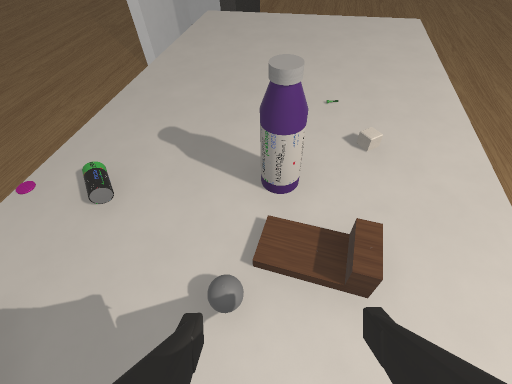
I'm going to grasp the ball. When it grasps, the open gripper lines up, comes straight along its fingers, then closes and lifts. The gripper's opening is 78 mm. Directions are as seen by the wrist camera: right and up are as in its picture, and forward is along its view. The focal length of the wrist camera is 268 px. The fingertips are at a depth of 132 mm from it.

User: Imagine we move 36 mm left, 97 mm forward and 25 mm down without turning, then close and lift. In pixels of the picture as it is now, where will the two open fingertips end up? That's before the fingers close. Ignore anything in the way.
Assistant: (183, 300) and (274, 297)

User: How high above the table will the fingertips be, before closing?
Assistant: 11 mm

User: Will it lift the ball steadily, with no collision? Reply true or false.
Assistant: true
